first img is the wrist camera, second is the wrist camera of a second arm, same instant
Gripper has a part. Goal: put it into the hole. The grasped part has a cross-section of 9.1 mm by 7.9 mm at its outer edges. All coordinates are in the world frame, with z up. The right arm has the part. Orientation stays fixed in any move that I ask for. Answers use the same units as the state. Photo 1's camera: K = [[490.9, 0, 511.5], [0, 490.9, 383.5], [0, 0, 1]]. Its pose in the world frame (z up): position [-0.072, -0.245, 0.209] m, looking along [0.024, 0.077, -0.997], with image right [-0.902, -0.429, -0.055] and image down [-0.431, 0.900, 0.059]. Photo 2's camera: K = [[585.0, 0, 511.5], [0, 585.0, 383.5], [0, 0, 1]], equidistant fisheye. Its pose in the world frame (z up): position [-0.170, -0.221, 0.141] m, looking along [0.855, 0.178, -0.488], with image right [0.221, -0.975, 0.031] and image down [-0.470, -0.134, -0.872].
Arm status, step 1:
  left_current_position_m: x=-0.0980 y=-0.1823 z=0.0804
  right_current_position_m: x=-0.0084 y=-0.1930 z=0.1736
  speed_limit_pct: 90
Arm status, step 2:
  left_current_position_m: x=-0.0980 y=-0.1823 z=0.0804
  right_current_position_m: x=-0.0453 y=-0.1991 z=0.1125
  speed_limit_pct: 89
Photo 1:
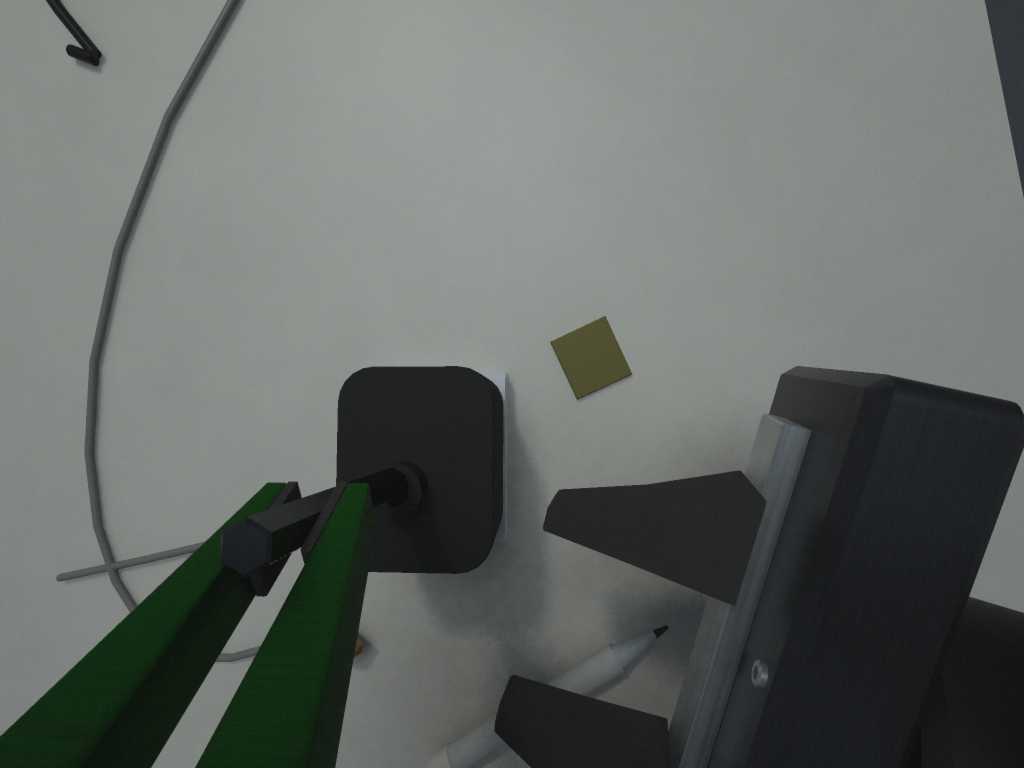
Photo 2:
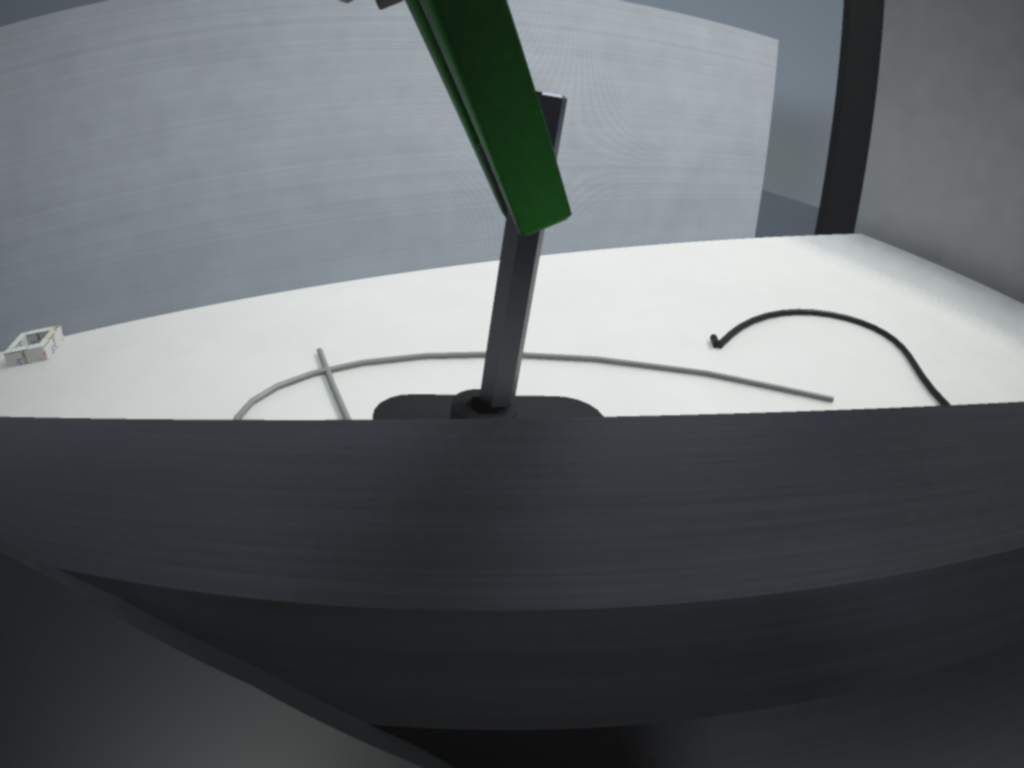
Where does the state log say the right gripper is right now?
x=-0.0453 y=-0.1991 z=0.1125
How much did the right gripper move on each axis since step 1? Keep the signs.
x=-0.0369 y=-0.0061 z=-0.0611
